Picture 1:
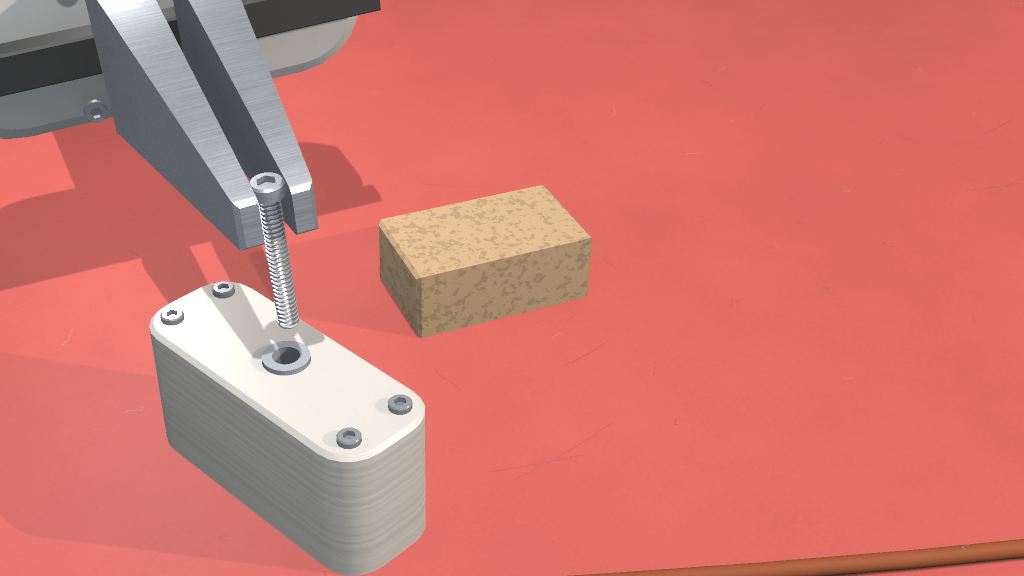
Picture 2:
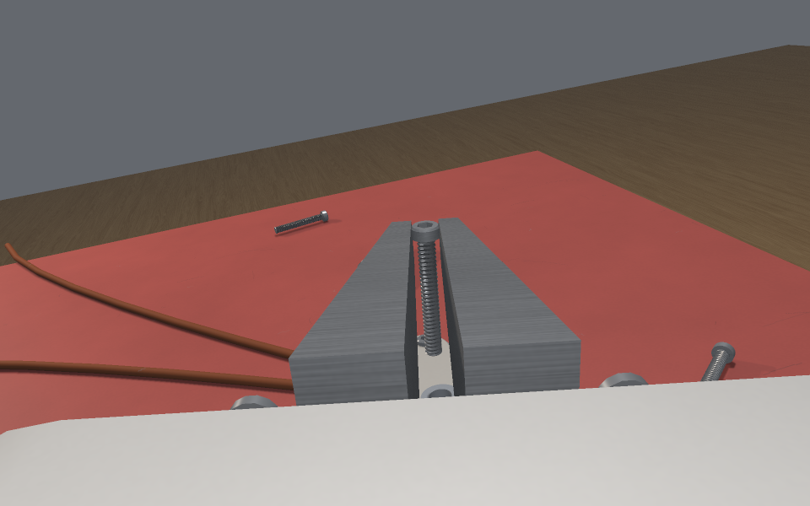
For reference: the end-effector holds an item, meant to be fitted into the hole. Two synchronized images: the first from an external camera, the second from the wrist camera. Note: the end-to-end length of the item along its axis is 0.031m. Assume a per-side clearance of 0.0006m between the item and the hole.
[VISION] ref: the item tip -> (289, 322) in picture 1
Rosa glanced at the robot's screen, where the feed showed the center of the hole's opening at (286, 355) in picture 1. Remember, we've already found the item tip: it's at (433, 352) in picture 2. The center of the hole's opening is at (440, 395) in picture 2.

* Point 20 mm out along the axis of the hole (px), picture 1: (278, 269)
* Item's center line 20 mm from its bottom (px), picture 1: (274, 233)
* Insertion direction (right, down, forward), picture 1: [-0.04, 0.81, 0.58]
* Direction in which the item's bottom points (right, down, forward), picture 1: [0.02, 0.79, 0.61]
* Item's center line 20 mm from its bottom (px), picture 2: (428, 272)
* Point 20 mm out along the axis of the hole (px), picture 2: (429, 320)
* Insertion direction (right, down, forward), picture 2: [0.14, 0.91, 0.39]
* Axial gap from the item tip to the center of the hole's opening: 0.0099 m
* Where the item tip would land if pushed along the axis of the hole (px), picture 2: (438, 387)
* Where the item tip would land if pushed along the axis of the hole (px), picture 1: (292, 364)
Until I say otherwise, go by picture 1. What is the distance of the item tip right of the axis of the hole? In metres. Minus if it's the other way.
0.0010
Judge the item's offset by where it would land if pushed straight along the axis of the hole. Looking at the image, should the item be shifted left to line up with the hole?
Yes
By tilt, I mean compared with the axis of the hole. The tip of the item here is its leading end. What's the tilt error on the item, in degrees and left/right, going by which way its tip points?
3.5° right
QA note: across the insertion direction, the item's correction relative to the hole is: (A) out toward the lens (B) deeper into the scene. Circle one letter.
B
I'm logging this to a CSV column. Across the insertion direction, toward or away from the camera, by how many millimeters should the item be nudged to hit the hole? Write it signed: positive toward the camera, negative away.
-3.0
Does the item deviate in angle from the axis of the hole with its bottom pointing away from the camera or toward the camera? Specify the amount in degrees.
1.3° away
